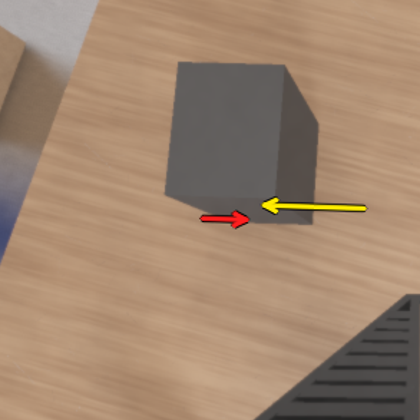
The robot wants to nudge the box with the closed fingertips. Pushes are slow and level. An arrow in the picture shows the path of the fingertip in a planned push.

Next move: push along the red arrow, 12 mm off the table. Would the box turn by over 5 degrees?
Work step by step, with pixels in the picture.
The push goes from (202, 218) to (246, 219).
In the picture, it goes mostly right.
The center of mass is at (254, 153). Projected to the push's height, it's at (270, 168).
The push's line passes below the center of mass.
Pushing right, below the center of mass, turns it counterclockwise.
Answer: Yes.
